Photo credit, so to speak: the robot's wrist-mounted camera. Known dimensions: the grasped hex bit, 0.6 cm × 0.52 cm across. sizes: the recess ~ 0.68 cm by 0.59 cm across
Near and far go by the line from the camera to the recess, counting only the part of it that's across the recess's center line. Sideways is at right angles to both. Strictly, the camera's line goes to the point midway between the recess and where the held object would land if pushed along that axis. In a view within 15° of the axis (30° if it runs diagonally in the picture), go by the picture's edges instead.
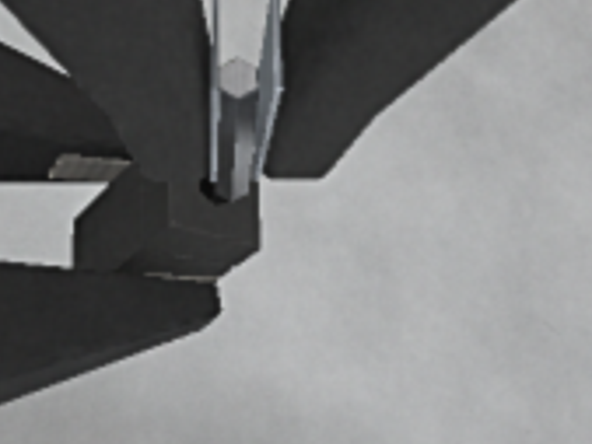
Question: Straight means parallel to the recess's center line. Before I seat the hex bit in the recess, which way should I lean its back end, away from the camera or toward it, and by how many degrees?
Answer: Away from the camera, by 30.0 degrees.

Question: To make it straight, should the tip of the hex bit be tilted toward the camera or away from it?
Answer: The tip should be tilted 30.0° toward the camera.

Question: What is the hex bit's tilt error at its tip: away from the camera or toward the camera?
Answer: The tip is off by 30.0° away from the camera.

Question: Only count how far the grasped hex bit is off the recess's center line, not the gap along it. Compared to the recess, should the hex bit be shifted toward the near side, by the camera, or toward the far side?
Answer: Toward the near side, 1.3 mm.

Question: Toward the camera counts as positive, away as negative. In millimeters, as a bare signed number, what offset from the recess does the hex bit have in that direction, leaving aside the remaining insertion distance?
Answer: -1.3

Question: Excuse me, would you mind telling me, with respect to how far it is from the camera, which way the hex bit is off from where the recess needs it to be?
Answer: Too far from the camera

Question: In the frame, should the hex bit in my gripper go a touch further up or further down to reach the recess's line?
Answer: up

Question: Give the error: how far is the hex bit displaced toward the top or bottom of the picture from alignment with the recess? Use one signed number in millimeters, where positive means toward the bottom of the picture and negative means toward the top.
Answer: +1.4 mm

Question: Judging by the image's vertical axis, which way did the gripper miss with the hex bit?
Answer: Down
